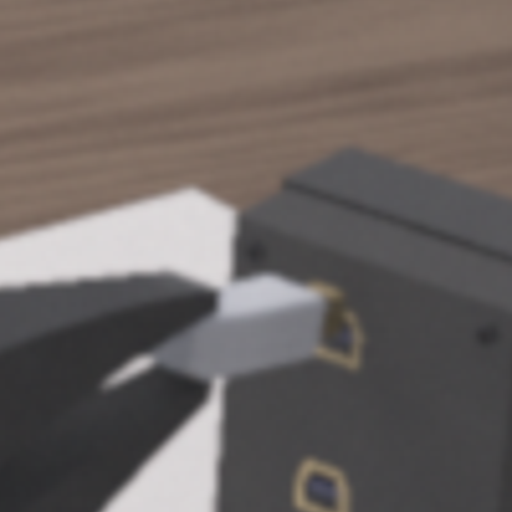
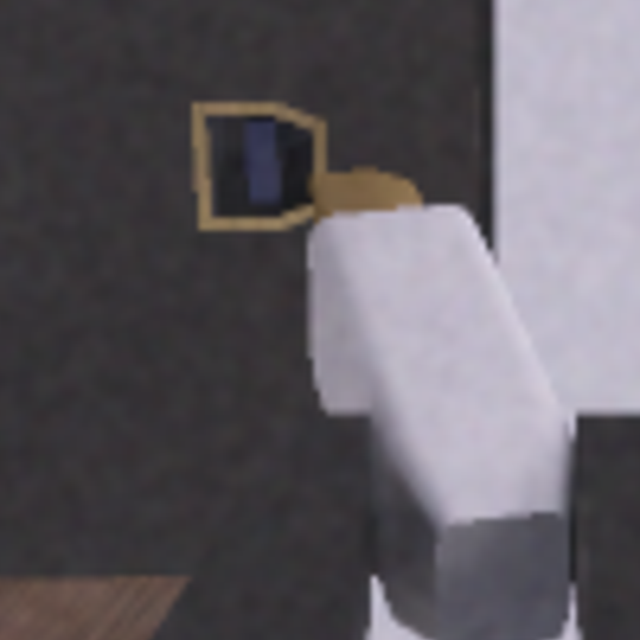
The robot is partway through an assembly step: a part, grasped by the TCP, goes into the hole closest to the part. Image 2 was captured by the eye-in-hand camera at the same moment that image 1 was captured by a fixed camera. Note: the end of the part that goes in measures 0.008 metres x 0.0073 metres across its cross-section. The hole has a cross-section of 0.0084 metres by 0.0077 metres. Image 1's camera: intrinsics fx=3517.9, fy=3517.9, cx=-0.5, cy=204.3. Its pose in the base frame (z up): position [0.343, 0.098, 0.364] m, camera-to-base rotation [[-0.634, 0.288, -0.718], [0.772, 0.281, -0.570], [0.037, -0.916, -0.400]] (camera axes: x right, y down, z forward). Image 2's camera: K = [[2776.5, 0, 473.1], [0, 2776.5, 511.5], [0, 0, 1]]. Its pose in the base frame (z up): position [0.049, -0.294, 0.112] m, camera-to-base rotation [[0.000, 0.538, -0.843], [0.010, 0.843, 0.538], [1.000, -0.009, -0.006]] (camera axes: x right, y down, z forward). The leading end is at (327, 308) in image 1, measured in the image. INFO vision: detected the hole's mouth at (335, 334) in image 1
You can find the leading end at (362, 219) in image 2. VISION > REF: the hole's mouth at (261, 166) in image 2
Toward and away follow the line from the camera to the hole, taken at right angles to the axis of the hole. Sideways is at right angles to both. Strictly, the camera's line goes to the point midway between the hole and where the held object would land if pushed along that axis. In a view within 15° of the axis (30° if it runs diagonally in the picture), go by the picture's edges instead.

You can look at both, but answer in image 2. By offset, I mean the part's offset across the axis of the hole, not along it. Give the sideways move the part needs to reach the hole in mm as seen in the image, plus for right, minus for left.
-7.7 mm

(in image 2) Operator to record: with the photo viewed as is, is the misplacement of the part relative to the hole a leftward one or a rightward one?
Rightward

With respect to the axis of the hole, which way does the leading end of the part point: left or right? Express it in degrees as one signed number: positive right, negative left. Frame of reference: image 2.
-11.5

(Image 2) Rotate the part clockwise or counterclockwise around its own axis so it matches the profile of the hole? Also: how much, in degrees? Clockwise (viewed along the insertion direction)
Counterclockwise, 0.6°

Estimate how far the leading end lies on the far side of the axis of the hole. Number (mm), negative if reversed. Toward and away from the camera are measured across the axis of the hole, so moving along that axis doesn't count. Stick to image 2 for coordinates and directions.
+0.4
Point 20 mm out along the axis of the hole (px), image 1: (270, 370)
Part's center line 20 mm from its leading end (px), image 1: (264, 322)
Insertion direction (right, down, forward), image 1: [0.63, -0.29, 0.72]
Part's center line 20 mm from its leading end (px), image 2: (413, 351)
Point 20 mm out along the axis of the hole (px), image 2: (242, 295)
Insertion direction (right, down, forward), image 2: [0.00, -0.54, 0.84]
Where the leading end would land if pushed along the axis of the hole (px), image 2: (365, 184)
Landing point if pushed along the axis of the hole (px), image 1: (345, 298)

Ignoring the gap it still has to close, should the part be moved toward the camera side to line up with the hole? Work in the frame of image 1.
No
